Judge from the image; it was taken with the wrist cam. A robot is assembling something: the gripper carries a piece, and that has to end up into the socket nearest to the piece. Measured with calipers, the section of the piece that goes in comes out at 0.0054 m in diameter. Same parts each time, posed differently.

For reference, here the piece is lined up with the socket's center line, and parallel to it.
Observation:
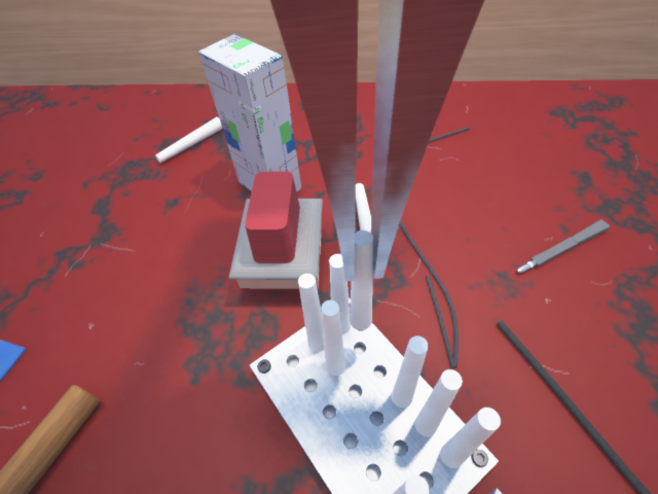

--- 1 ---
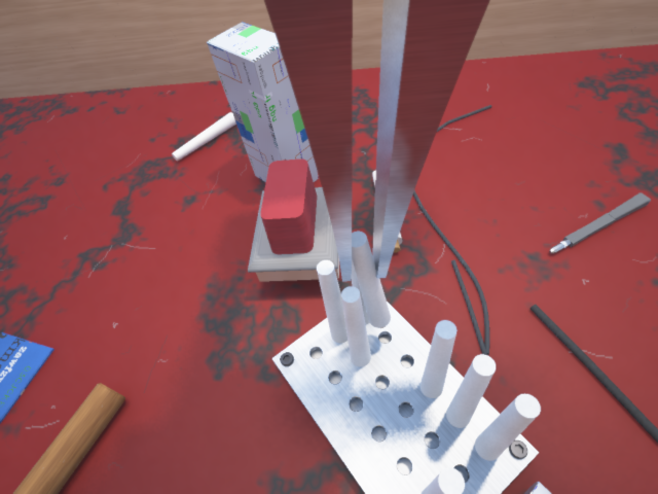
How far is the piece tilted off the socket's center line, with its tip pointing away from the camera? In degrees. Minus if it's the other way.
1
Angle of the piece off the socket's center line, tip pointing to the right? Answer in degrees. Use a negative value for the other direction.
6
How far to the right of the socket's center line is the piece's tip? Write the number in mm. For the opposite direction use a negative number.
-1.5
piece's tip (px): (381, 323)

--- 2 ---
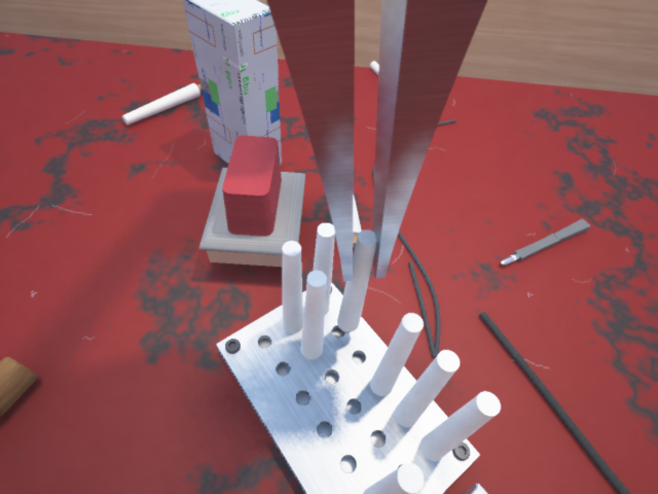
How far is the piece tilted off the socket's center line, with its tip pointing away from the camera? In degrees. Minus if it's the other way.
-1
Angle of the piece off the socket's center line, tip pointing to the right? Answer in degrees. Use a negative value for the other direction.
0
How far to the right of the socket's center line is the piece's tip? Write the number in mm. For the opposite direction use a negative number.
3.5
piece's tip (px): (346, 327)

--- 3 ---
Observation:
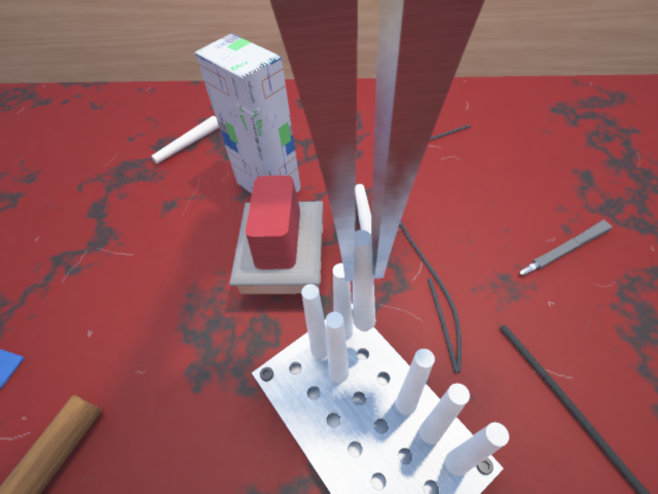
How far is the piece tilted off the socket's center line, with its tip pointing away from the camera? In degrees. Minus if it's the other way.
-2
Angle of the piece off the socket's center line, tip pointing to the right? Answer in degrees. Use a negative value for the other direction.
2
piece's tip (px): (364, 326)

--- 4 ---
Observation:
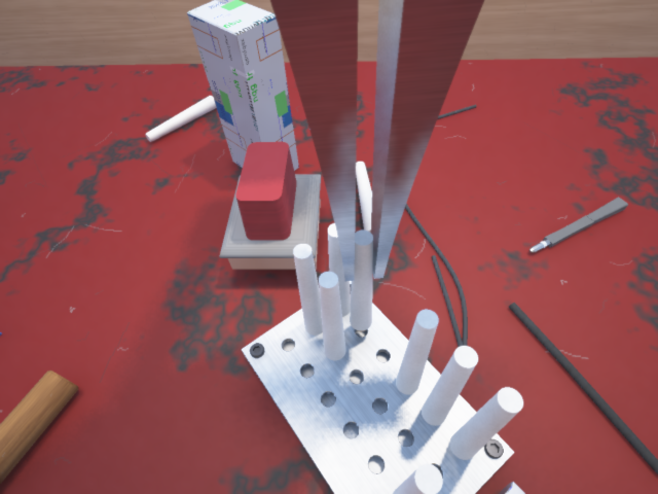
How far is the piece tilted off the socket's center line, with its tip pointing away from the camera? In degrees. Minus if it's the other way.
0
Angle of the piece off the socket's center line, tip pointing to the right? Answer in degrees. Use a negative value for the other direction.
0
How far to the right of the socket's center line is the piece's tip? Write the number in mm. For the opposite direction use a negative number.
-0.3
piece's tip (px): (360, 326)

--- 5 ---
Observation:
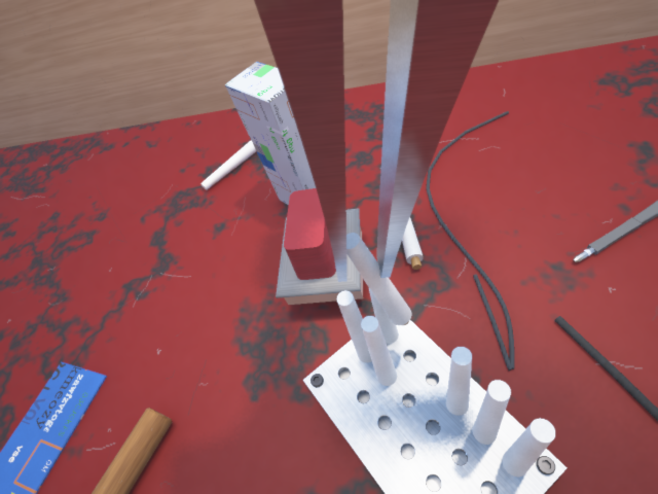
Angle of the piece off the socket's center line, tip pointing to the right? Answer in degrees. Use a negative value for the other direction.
11
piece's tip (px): (404, 320)

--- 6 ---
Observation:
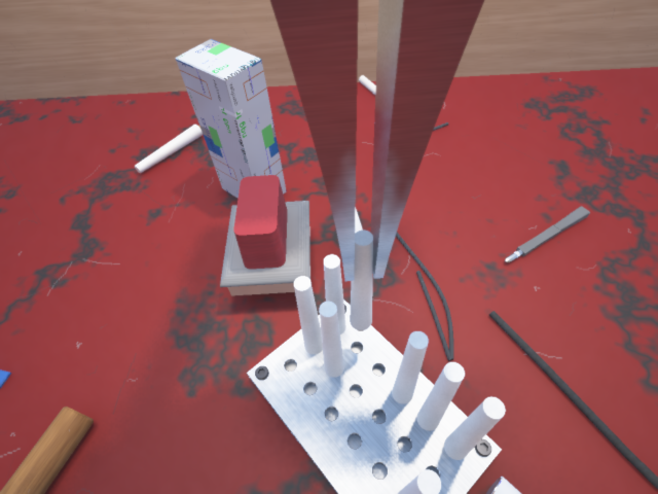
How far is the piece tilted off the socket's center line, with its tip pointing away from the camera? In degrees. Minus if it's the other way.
0
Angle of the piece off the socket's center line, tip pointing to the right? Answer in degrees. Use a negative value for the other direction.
0
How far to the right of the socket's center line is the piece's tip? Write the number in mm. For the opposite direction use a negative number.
1.5
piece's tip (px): (360, 326)

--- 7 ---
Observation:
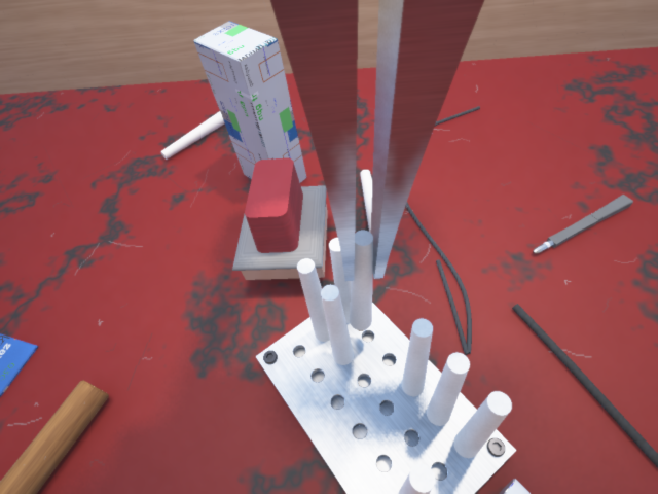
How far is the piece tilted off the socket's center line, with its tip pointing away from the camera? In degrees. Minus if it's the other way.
0
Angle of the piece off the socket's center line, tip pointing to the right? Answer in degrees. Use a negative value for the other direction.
-4
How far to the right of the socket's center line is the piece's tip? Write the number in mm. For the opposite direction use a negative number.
-3.1
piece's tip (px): (360, 326)
